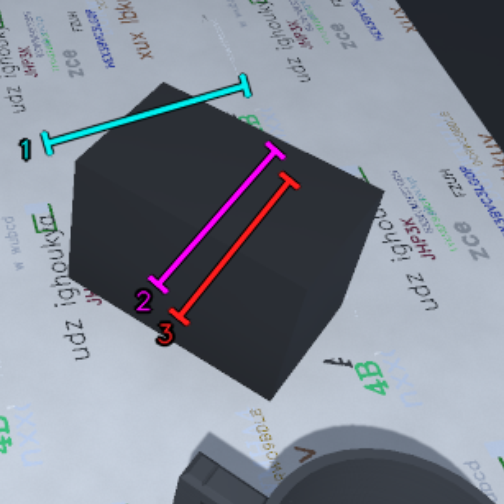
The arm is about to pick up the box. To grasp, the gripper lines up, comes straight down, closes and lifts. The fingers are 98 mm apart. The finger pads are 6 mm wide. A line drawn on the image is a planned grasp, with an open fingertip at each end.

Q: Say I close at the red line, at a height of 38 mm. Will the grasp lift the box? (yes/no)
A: yes
